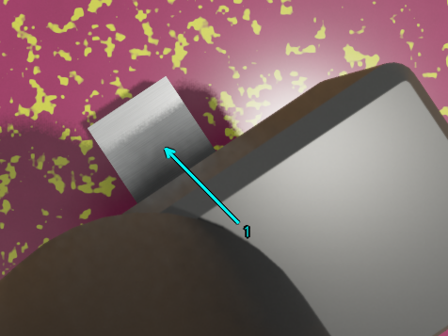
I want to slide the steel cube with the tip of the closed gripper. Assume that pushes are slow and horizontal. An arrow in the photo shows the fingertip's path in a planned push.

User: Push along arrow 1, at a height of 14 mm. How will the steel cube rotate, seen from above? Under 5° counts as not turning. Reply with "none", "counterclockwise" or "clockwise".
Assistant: none
